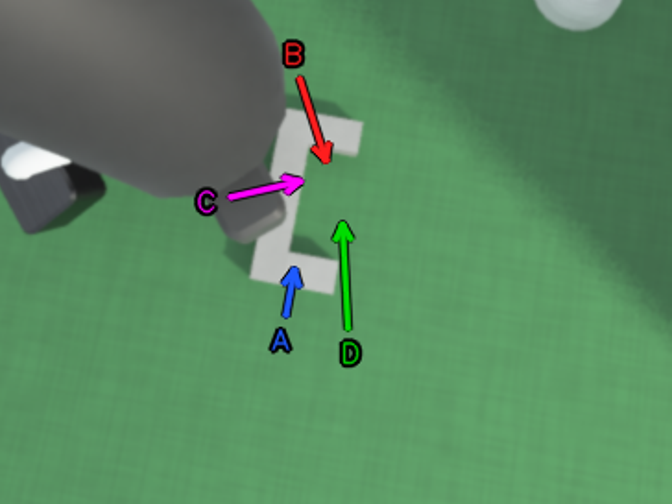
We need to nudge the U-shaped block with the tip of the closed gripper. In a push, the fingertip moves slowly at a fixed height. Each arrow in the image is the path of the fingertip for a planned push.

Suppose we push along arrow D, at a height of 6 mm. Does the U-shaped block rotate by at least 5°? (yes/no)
no
